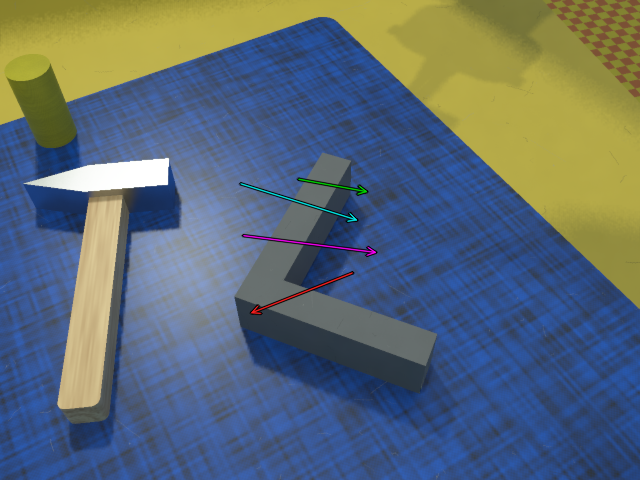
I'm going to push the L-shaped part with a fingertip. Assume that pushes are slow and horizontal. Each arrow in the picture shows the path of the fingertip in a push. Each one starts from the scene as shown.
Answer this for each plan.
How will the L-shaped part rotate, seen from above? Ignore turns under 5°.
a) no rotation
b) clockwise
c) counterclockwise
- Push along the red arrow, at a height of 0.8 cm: b
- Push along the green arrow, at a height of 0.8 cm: b
